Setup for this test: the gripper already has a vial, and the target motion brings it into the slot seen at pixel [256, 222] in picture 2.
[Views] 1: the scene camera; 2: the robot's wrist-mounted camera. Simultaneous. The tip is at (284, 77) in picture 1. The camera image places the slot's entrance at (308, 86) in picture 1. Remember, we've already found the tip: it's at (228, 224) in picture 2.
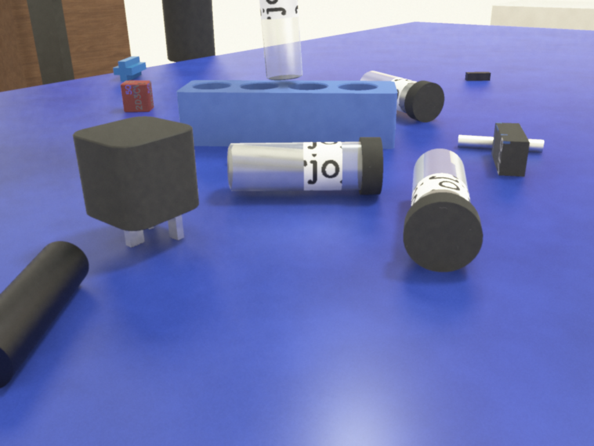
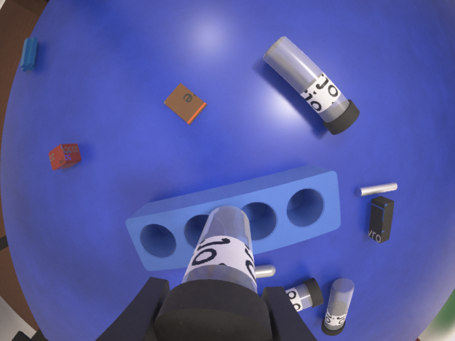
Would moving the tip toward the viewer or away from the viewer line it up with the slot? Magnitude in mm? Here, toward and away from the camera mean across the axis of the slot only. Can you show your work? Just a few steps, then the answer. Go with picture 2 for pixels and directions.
Picture 2: tip at (228, 224), slot at (256, 222)
Picture 1: tip at (284, 77), slot at (308, 86)
Let g be the gap along the axis, d the offset away from picture 2's camera, and s the offset to the right in picture 2
s ≈ -18.7 mm
In picture 2 it looks -4.7 mm out along the axis: 0.42 g + 0.89 d + 0.15 s = -4.7
In picture 1 it looks 6.5 mm out along the axis: 0.98 g - 0.19 d - 0.03 s = 6.5
Solving: g = 5.2 mm, d = -4.6 mm
Final answer: 4.6 mm away

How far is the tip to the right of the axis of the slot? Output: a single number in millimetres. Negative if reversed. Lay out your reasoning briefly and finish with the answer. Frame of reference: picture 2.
Tip at (228, 224), slot at (256, 222)
Gap along the axis ≈ 5.3 mm
Pushed straight in, it lands at (228, 221)
Its miss has a component of 27.5 px to the left
Scale that way ≈ 1.47 px/mm
Offset = 27.5 / 1.47 = 18.7 mm
Final answer: -18.7

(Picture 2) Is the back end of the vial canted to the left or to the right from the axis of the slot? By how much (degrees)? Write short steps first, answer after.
Tip at (228, 224)
50 mm back along its center line: (221, 271)
If it were straight, that would be at (229, 271)
The difference has a component of 7.0 px to the left
At about 2.35 px/mm, that's 7.0 / 2.35 = 3.0 mm
Its back end leans asin(3.0 / 50) = 3° that way, so its tip points to the right
Final answer: 3 deg left
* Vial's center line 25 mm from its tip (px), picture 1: (281, 43)
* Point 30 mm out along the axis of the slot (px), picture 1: (307, 44)
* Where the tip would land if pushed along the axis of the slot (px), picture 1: (284, 84)

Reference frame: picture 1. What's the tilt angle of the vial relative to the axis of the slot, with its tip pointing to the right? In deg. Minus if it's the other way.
3
